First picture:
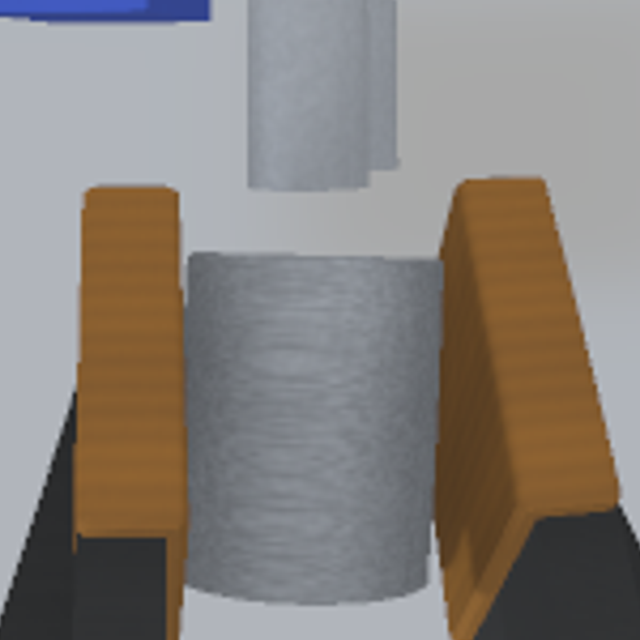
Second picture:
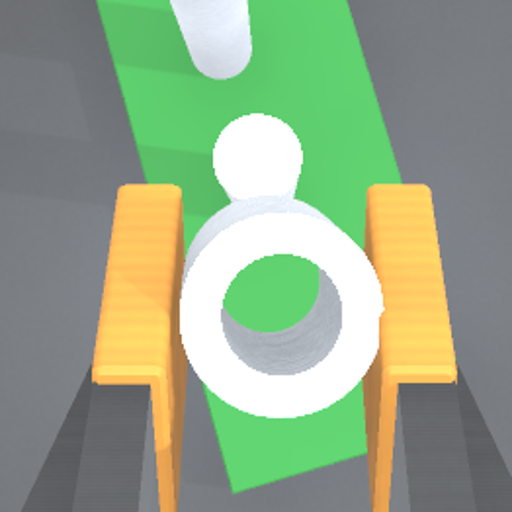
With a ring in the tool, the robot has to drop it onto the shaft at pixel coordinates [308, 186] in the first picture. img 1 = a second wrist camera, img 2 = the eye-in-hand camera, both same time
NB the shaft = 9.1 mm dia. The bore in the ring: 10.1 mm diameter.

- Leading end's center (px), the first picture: (315, 257)
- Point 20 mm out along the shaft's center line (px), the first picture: (307, 445)
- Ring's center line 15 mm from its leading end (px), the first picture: (304, 479)
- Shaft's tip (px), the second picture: (257, 158)
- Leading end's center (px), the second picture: (268, 280)
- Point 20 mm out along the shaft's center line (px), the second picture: (254, 139)
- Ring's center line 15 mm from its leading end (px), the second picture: (277, 303)
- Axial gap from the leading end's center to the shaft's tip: 3.8 mm
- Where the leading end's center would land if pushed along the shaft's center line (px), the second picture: (268, 280)
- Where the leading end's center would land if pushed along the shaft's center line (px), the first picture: (315, 200)

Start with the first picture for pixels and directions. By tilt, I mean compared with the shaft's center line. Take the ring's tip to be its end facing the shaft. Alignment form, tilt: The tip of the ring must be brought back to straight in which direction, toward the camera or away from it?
The tip must be brought back 8° toward the camera.

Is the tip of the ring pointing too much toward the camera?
No

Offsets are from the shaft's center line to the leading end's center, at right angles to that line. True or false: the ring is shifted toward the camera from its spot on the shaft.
True

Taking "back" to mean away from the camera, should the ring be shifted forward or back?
back

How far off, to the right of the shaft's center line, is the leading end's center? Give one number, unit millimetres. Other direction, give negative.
+0.4

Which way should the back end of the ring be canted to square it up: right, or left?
It should be canted right.

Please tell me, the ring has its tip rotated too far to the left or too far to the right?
Too far to the right.
